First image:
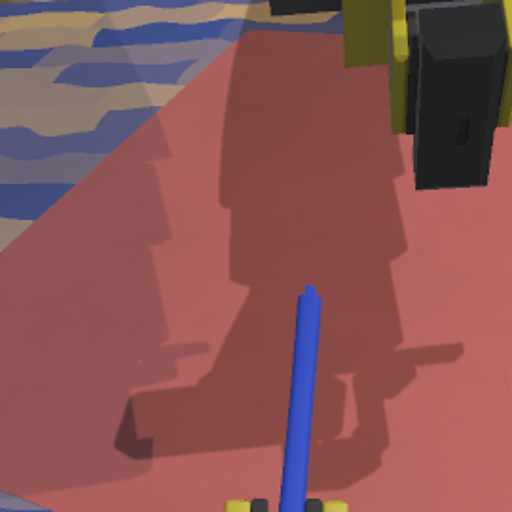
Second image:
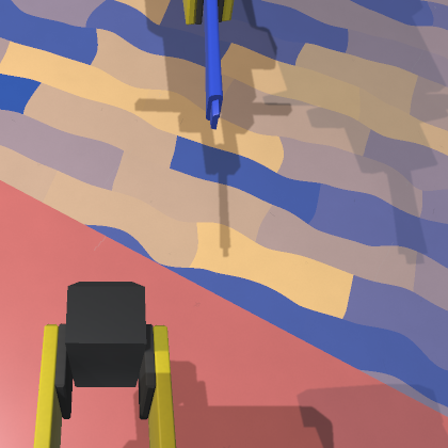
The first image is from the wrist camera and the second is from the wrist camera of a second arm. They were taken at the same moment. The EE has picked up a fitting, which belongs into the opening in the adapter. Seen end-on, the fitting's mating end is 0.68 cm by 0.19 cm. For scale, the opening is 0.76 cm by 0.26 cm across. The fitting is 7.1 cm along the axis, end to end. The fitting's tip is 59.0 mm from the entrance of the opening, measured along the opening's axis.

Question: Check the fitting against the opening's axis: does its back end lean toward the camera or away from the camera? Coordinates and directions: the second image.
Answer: Toward
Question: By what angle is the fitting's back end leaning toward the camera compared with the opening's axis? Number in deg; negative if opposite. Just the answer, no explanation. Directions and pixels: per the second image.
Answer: 5
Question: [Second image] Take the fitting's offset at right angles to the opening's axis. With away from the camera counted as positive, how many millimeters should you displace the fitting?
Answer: 3 mm
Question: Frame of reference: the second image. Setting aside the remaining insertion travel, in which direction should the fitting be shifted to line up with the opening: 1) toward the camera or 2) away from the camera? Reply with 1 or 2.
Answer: 2
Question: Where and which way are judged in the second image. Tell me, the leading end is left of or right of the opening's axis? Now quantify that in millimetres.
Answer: Right, 34 mm
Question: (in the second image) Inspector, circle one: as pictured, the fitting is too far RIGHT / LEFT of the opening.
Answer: Right
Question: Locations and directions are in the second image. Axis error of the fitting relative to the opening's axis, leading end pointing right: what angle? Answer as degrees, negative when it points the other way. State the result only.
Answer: -3
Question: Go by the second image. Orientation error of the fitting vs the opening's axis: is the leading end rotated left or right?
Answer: Left
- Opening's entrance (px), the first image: (462, 132)
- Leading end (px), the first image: (310, 299)
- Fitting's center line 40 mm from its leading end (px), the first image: (296, 468)
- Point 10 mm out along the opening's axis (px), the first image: (467, 159)
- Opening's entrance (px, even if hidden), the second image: (101, 311)
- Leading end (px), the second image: (214, 122)
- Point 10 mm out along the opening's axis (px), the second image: (102, 278)
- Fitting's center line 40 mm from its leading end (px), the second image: (211, 21)
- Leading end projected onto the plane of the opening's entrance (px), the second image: (235, 300)
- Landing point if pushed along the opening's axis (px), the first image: (313, 110)
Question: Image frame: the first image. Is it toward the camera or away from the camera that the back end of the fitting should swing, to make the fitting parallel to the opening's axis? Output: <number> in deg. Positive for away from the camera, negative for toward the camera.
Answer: 6
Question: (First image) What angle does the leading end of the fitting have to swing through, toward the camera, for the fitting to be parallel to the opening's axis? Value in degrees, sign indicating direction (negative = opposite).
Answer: 6
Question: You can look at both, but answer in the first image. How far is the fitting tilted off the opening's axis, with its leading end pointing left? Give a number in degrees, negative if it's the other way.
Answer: -2
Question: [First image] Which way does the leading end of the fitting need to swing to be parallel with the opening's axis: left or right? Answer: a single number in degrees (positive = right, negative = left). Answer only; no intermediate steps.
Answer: -2
